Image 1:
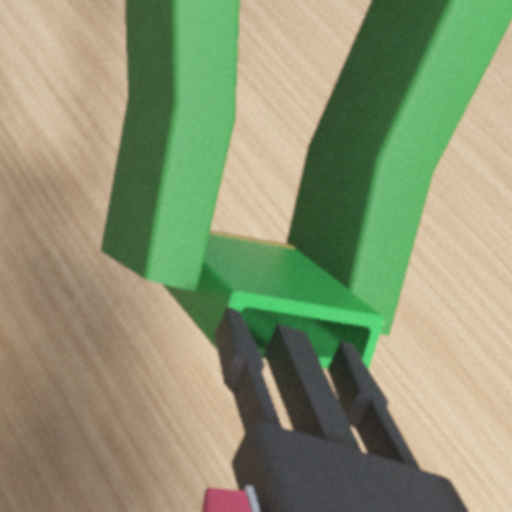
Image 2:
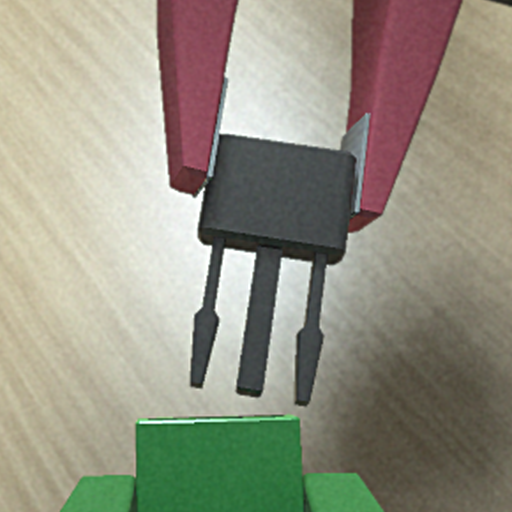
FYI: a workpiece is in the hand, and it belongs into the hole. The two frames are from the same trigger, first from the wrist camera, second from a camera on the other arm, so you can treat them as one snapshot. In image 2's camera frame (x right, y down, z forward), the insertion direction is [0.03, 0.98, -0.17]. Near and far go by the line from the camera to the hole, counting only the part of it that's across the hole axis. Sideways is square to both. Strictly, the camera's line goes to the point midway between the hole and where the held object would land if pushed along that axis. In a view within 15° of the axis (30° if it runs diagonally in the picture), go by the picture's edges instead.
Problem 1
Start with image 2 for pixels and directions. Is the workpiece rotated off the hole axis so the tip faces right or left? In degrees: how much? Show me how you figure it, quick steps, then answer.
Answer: Tip at [248, 394]
30 mm back along its center line: [272, 230]
If it were straight, that would be at [241, 221]
The difference has a component of 30.9 px right
At about 5.59 px/mm, that's 30.9 / 5.59 = 5.5 mm
Its back end leans asin(5.5 / 30) = 11° that way, so its tip points left
So: 11° left
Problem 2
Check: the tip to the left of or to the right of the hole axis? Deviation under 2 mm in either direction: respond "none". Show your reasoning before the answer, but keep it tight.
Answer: Tip at [248, 394], hole at [216, 417]
Gap along the axis ≈ 3.8 mm
Pushed straight in, it lands at [249, 416]
Its miss has a component of 33.5 px right
Scale that way ≈ 5.86 px/mm
Offset = 33.5 / 5.86 = 5.7 mm
So: right
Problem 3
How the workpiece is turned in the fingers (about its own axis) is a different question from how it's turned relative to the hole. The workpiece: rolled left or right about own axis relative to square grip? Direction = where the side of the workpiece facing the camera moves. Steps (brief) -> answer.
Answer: Across its tip, its midline runs from [189, 384] to [308, 404]
Square in the fingers, that would run from [191, 382] to [305, 406]
So it's rolled about 13° left
So: left
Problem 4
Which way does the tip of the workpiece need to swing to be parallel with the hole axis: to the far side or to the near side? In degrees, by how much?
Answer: 11° to the far side
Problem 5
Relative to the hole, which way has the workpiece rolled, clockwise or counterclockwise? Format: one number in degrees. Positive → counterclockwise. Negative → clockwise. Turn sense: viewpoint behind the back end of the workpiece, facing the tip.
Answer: -2
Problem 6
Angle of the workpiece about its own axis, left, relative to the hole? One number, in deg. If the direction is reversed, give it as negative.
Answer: 2
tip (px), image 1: [283, 340]
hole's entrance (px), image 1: [302, 335]
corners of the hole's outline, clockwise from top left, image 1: [242, 305], [372, 327], [361, 363], [231, 343]
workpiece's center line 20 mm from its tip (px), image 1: [323, 434]
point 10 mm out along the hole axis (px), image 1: [338, 368]
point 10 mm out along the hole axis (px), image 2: [214, 358]
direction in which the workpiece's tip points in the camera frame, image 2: [-0.17, 0.92, -0.34]
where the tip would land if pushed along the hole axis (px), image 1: [271, 328]
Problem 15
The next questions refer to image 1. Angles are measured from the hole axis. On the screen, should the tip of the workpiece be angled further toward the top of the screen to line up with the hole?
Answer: No
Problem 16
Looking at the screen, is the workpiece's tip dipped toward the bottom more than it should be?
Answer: No
